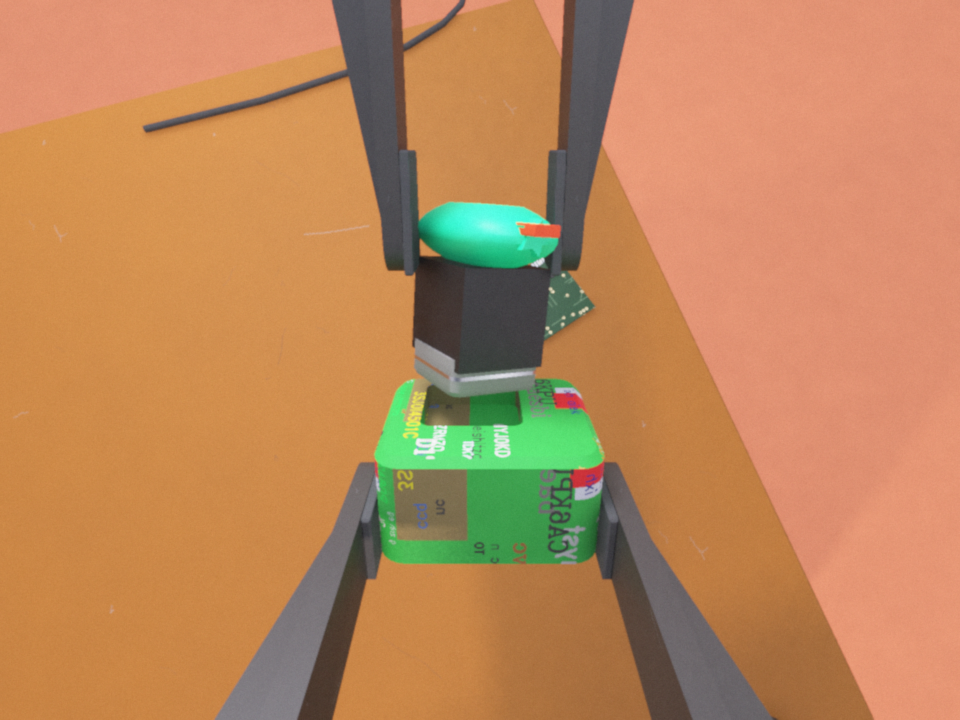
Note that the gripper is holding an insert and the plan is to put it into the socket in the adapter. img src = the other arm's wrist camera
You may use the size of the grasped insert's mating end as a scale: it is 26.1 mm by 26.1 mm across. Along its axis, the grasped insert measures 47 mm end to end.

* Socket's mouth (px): (472, 403)
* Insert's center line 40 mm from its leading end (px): (483, 232)
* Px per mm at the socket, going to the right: 3.7
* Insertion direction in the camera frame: [0.00, 0.93, 0.36]
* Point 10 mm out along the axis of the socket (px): (471, 369)
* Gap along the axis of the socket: 4.9 mm
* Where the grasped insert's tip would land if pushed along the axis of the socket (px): (472, 395)
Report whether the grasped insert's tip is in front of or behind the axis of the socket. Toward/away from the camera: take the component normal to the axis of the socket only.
Behind
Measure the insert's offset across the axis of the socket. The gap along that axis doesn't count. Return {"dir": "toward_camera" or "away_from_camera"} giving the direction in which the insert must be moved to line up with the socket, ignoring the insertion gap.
{"dir": "toward_camera"}
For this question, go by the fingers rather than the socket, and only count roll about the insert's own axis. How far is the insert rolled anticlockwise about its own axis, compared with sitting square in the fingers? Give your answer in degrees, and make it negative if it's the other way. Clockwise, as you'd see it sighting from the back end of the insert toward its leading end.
29.9
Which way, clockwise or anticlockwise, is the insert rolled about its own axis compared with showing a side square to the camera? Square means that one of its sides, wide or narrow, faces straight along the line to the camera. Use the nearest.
Anticlockwise
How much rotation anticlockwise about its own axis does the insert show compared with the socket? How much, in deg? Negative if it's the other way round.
29.7
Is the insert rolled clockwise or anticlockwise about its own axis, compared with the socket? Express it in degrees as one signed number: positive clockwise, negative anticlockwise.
-29.7
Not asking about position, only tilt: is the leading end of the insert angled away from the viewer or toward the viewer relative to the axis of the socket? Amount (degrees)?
Toward, 5.8 deg
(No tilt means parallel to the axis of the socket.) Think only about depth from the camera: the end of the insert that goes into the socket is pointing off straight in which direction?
Toward the camera
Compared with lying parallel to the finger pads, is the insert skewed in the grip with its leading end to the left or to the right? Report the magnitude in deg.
Left, 4.1 deg
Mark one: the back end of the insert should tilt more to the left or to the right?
left
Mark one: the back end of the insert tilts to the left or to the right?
right
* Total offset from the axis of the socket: 5.2 mm
